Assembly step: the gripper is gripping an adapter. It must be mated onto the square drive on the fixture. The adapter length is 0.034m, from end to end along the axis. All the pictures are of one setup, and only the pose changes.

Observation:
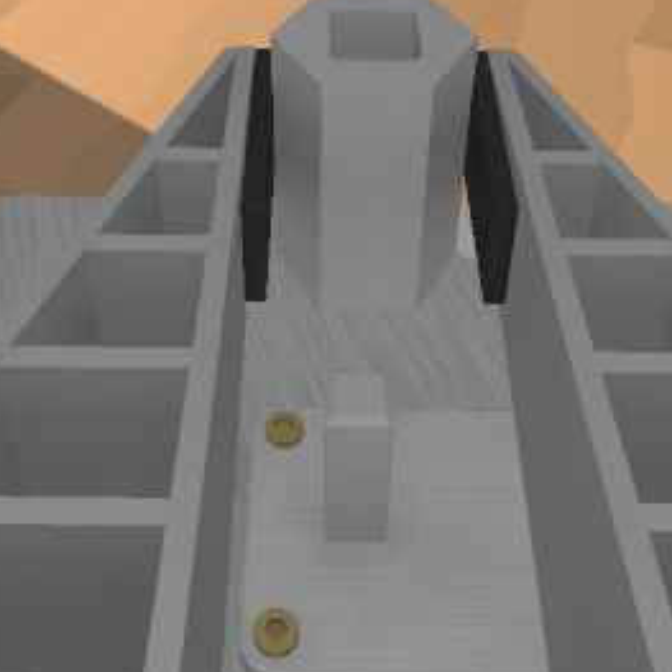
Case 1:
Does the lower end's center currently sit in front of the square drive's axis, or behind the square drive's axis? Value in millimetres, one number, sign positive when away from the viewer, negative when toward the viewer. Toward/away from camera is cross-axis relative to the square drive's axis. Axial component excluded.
0.0

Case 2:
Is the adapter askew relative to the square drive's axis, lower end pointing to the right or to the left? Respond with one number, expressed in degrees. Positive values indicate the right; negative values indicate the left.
0

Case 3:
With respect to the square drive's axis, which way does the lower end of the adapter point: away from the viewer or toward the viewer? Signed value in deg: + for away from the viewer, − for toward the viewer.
0
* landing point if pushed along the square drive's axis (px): (359, 393)

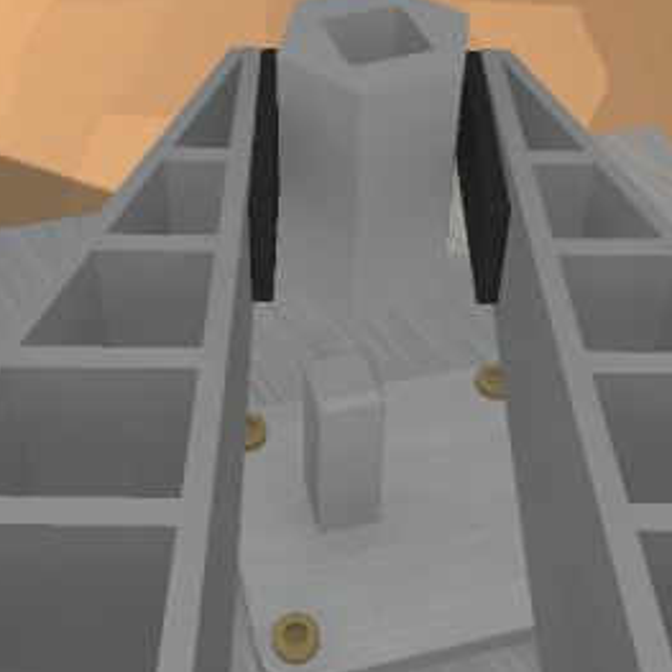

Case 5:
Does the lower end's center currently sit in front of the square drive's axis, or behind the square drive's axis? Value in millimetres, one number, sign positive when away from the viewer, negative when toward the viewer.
1.7

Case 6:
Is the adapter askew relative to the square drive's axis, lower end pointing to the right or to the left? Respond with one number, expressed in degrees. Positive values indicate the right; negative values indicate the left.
0

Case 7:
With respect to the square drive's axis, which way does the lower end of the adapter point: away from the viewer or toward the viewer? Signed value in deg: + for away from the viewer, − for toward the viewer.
0
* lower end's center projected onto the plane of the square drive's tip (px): (361, 365)

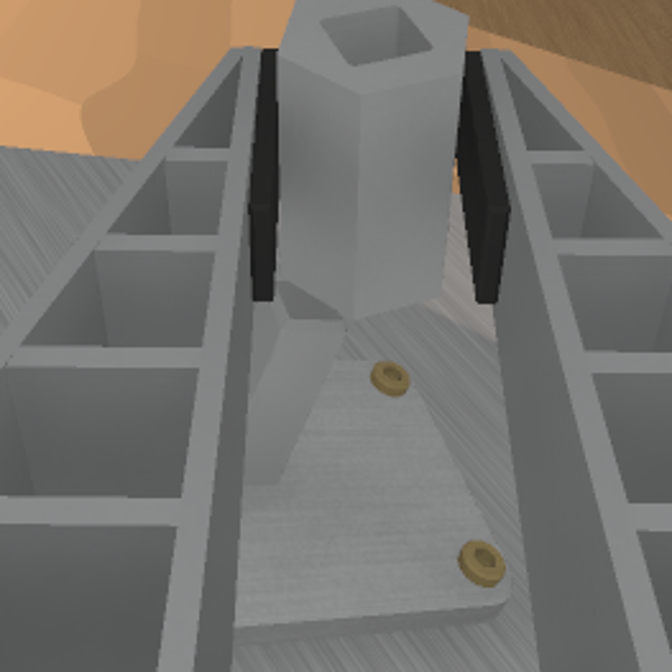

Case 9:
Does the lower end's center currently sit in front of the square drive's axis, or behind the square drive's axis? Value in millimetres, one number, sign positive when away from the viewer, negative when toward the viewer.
2.6

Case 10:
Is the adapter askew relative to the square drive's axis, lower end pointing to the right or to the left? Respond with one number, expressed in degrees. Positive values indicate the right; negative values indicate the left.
16

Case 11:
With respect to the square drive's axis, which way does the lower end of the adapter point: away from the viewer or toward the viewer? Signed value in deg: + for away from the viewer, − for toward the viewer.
14
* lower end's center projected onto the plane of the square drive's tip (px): (344, 304)

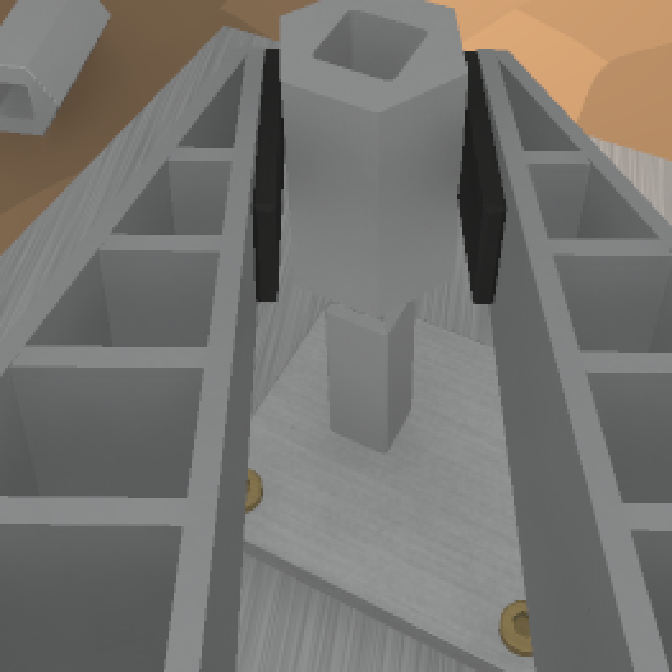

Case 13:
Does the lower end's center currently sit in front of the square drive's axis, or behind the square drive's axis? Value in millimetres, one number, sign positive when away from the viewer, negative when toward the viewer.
0.2

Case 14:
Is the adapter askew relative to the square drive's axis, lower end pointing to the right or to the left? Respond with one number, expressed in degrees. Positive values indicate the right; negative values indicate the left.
0

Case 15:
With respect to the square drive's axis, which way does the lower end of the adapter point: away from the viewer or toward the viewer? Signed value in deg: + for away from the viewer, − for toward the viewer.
0
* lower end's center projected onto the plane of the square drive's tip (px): (371, 291)

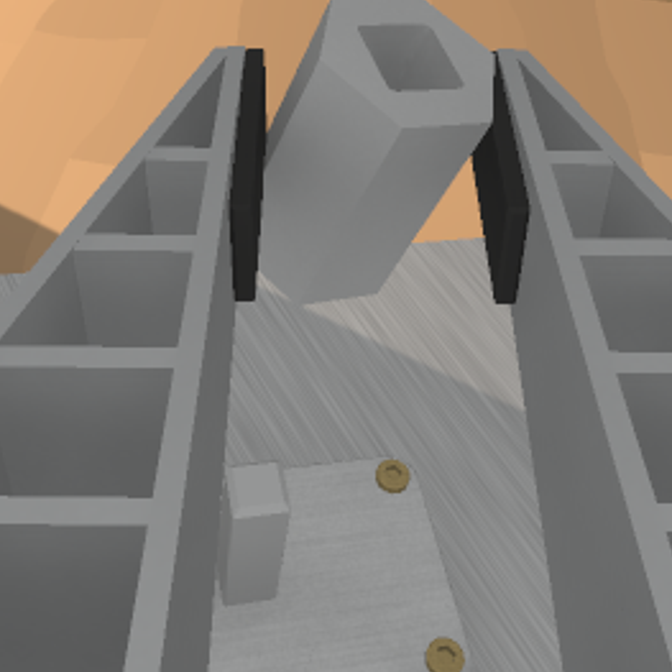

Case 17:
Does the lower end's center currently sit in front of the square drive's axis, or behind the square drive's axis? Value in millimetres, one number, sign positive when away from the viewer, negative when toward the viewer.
0.4

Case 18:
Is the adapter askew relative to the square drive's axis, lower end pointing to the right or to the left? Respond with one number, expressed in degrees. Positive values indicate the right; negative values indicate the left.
-14

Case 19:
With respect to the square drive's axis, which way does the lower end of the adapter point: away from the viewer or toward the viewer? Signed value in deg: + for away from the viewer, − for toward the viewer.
5
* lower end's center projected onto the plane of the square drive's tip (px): (272, 484)

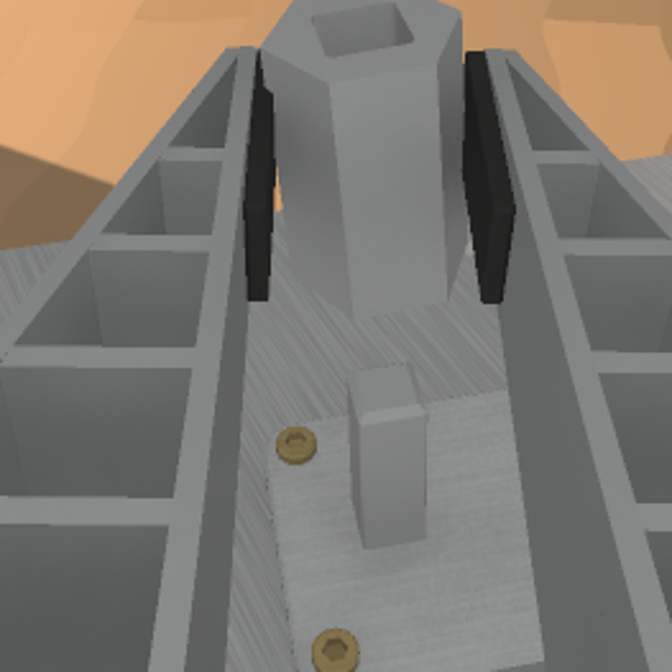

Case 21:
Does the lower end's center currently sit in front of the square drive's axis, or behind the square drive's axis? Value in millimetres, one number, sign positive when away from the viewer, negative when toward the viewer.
1.7

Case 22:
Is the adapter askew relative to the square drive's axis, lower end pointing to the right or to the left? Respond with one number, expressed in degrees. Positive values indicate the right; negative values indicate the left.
3

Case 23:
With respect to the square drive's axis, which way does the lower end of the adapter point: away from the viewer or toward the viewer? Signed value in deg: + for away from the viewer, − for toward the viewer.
-2
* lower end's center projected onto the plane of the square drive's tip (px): (383, 377)

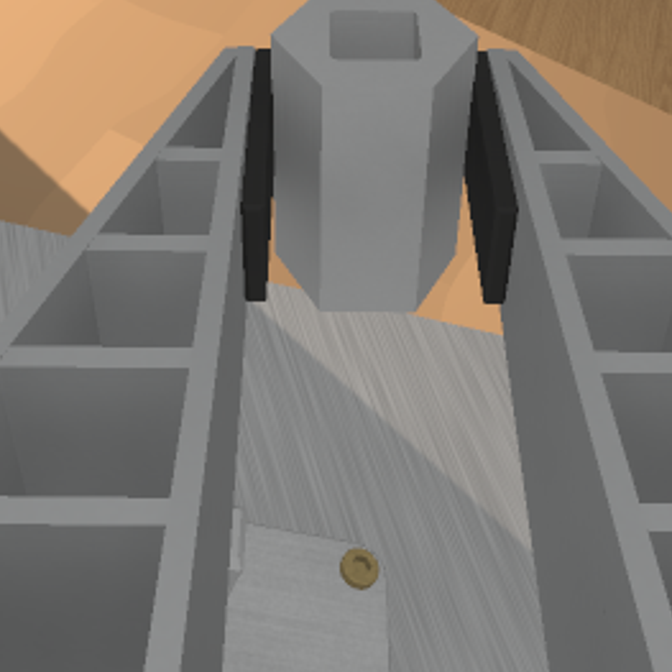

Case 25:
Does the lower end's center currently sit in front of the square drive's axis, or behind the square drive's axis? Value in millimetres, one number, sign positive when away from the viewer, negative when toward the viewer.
17.4

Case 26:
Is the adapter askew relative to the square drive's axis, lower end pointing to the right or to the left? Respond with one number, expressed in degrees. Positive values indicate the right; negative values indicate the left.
17
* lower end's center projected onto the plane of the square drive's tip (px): (274, 442)
